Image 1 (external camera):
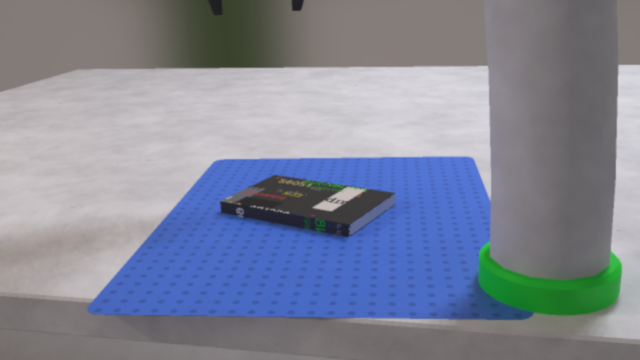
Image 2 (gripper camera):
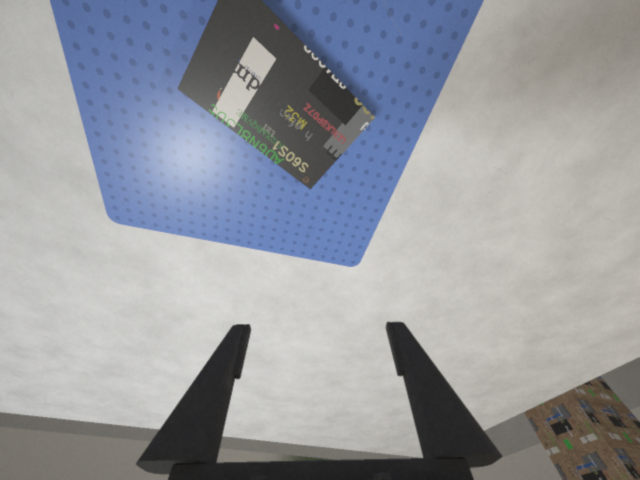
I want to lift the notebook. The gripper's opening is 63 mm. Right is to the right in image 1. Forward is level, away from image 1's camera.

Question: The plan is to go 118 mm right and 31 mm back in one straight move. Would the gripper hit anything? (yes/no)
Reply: no
